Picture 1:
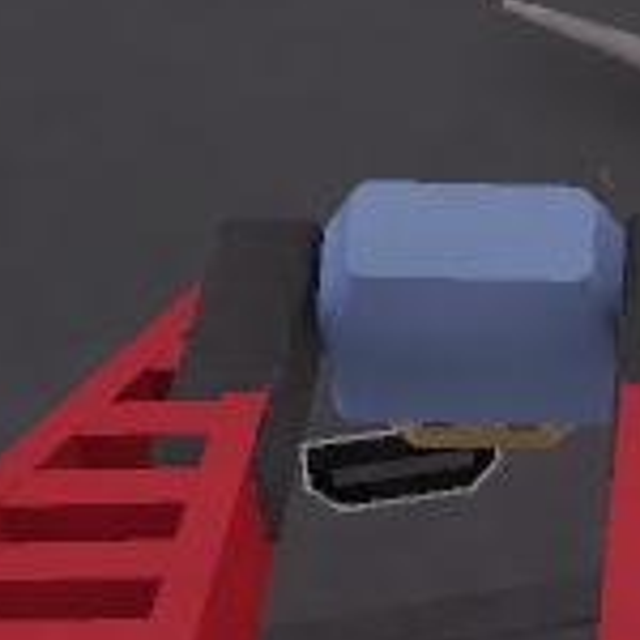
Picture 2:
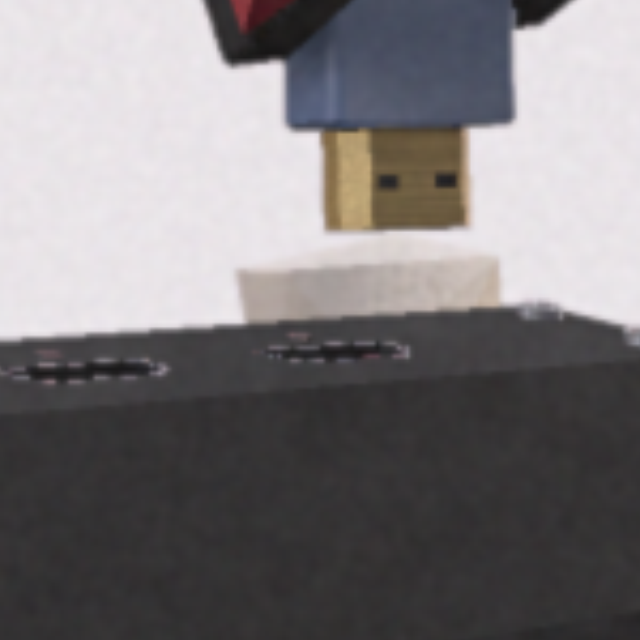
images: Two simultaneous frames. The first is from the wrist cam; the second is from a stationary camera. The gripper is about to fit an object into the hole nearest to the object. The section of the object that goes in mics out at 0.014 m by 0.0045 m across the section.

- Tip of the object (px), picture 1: x=483, y=421
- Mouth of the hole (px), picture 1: x=403, y=465
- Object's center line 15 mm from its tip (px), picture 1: x=478, y=333
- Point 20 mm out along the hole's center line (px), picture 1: x=392, y=404
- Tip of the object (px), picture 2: x=404, y=230
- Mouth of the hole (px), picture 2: x=340, y=352
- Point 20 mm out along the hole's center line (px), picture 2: x=362, y=125
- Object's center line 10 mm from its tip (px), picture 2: x=400, y=117
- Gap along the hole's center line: 10.6 mm
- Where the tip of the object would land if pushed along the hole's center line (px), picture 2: x=392, y=348
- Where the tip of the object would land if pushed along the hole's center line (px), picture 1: x=483, y=452
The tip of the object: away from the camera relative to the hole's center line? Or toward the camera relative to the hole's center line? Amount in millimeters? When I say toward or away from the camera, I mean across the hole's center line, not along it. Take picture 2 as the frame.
Away, 4.6 mm
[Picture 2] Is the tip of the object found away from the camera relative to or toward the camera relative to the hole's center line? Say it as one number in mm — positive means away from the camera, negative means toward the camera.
4.6
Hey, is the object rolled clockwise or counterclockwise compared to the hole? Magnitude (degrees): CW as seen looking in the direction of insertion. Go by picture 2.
Clockwise, 10°
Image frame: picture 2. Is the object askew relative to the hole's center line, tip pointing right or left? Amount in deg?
Right, 7°
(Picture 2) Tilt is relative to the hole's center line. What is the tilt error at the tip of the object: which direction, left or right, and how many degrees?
Right, 7°
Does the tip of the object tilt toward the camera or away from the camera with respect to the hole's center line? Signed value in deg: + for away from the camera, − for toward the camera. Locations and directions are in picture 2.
-8
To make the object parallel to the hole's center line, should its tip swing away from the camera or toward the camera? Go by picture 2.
Away
